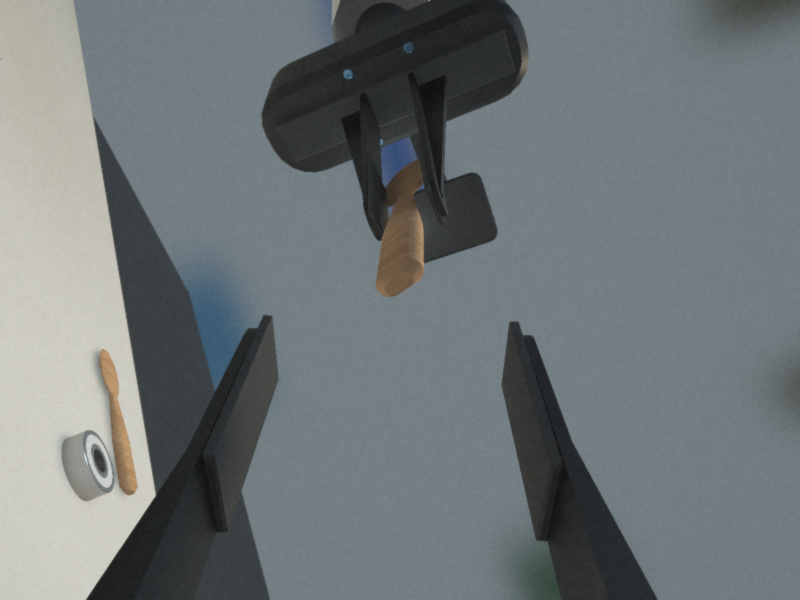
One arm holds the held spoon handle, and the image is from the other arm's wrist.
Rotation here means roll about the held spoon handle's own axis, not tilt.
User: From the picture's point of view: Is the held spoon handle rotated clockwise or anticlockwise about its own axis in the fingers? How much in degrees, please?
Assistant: 16° anticlockwise

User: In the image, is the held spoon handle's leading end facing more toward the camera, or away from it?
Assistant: Toward
